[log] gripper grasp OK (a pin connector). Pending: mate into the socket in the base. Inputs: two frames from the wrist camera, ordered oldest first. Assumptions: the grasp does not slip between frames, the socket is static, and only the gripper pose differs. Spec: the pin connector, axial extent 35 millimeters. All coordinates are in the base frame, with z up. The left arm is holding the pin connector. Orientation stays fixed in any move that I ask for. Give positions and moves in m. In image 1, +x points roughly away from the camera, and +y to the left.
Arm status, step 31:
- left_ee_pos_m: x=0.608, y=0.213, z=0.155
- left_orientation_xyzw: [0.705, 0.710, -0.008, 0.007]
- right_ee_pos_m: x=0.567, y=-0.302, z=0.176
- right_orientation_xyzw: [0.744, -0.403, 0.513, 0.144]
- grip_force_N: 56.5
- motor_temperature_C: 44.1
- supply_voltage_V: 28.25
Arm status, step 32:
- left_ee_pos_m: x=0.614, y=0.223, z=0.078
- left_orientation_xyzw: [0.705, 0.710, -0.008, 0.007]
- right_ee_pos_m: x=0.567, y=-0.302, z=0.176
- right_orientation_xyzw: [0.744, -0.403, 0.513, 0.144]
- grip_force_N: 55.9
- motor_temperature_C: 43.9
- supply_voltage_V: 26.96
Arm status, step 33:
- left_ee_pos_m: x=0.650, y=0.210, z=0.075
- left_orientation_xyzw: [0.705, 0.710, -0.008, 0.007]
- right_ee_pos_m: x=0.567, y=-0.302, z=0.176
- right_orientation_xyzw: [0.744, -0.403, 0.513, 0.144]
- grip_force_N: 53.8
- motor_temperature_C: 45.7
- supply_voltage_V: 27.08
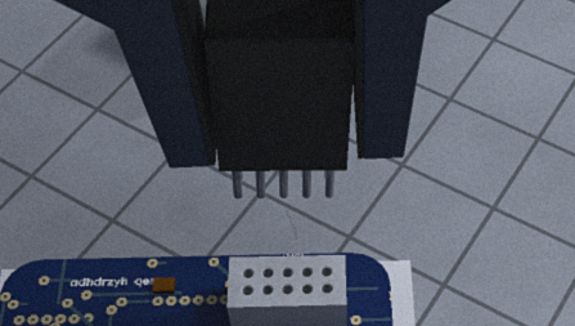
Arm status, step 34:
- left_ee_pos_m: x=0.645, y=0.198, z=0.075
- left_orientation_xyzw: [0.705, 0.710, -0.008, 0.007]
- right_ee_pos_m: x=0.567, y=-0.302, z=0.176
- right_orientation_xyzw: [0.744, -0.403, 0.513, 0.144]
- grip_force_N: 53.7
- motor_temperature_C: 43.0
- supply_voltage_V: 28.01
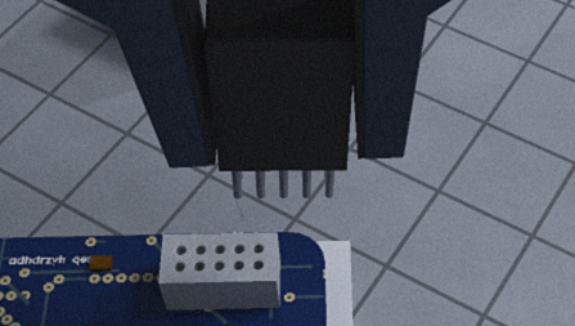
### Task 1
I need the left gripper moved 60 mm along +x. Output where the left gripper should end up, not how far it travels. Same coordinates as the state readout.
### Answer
x=0.705, y=0.198, z=0.075
